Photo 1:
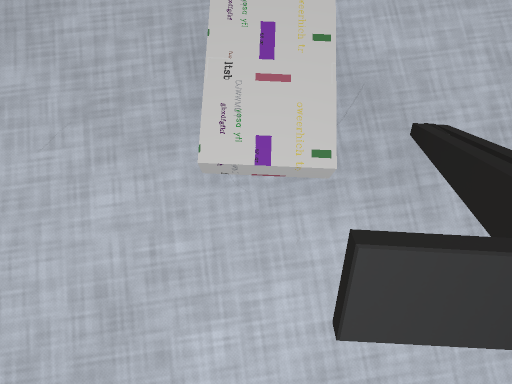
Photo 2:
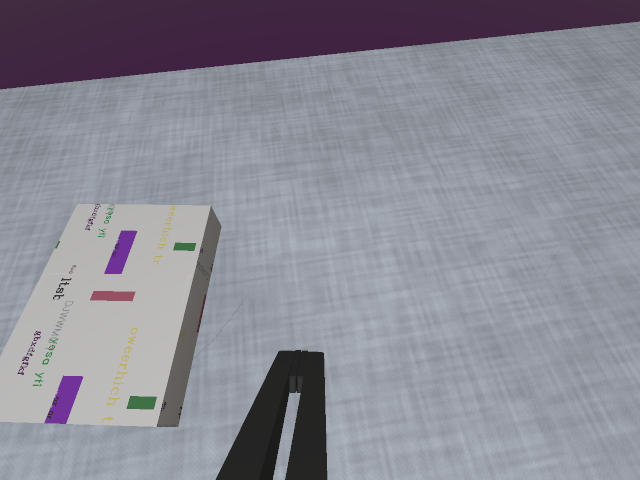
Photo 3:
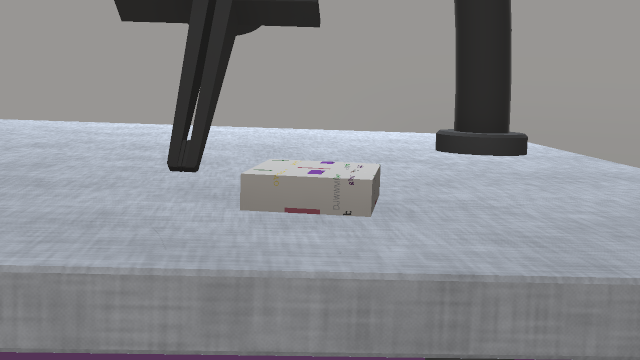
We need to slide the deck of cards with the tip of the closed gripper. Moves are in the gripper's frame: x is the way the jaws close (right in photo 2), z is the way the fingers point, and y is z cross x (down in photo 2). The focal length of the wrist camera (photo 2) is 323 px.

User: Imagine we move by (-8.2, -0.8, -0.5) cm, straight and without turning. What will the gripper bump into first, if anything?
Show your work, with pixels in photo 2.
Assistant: Path of the gripper's tip: (301, 357) to (81, 336)
Height above the table: 1.2 cm to 2.1 cm
After 3.8 cm, a finger hits the deck of cards at (172, 362).
Answer: The deck of cards

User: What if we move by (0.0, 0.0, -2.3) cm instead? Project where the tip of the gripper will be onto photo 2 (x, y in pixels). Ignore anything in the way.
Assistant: (294, 393)
